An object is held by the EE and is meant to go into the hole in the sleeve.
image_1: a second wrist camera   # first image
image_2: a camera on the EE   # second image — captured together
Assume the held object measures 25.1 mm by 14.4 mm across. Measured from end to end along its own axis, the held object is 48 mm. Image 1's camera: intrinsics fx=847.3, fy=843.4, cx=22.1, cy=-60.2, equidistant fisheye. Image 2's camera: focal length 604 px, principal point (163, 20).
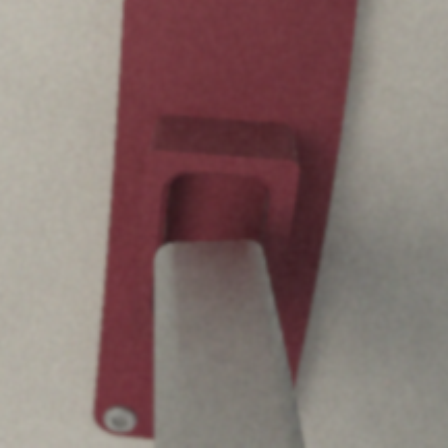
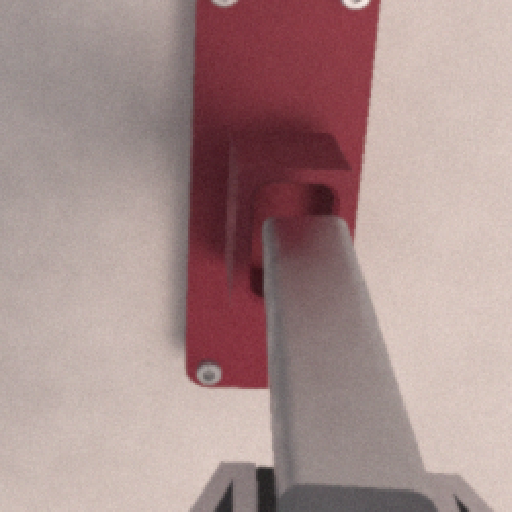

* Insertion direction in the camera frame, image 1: [0.23, -0.13, 0.96]
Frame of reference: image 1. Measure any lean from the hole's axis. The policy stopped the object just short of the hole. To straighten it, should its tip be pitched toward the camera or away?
Its tip should be pitched away from the camera.
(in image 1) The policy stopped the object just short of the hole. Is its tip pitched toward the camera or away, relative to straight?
Its tip is pitched toward the camera.
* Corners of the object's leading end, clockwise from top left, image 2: (261, 215), (348, 215), (350, 347), (267, 345)
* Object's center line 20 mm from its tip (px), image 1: (216, 414)
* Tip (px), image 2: (306, 282)
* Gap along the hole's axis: 13.7 mm
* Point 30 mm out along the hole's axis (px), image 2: (328, 370)
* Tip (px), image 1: (207, 317)
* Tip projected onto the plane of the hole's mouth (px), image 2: (292, 235)
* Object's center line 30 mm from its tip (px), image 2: (331, 432)
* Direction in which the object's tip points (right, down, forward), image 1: [0.13, -0.20, 0.97]
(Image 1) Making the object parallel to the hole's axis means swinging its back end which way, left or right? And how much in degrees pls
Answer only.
Left, 6°
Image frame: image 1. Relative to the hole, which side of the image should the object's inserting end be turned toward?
Right
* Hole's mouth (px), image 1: (211, 255)
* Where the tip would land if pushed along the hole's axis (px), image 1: (210, 268)
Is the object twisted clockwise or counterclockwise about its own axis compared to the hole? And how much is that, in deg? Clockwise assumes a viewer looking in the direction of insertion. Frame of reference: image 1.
Counterclockwise, 5°
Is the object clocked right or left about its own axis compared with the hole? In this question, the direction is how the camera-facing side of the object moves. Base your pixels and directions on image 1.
Left
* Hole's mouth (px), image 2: (291, 245)
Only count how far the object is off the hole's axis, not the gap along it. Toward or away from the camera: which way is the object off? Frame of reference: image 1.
Away from the camera
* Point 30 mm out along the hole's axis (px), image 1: (203, 373)
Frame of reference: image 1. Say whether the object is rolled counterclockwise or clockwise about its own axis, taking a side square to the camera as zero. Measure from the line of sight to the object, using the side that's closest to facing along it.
Clockwise
